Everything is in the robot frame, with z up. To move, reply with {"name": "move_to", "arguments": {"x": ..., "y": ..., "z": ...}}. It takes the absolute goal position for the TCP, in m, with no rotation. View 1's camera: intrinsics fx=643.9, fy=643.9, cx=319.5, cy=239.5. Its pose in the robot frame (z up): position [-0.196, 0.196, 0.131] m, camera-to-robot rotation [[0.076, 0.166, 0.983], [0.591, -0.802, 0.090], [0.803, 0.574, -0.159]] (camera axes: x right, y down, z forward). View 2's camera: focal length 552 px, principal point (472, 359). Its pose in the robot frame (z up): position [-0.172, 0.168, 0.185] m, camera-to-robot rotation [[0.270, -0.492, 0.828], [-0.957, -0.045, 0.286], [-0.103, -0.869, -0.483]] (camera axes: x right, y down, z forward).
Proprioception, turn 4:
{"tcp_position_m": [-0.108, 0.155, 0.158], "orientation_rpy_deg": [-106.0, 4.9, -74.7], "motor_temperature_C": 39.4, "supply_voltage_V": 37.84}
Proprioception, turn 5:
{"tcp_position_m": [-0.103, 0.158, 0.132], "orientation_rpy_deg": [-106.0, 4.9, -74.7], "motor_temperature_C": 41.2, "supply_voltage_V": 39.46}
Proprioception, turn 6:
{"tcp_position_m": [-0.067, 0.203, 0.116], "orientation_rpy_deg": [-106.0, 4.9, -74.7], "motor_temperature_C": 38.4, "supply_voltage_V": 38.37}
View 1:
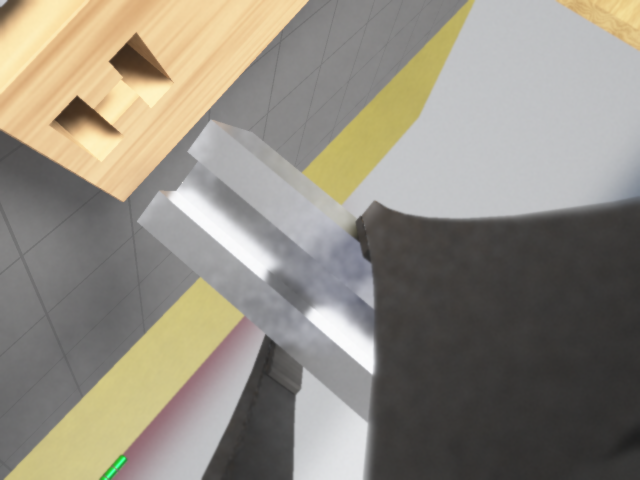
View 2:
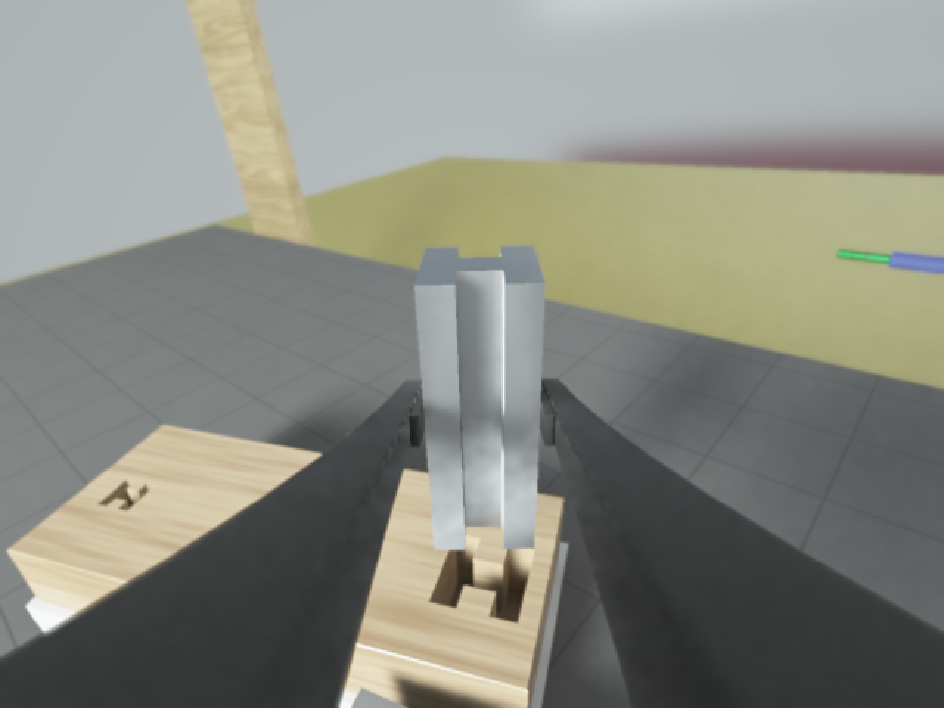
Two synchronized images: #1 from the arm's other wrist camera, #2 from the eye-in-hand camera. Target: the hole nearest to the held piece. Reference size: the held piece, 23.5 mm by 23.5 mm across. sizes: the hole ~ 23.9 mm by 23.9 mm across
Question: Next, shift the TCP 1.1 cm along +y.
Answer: {"name": "move_to", "arguments": {"x": -0.067, "y": 0.214, "z": 0.116}}
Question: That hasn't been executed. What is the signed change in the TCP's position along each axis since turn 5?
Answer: [0.036, 0.045, -0.016]
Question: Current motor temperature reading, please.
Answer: 38.4 C
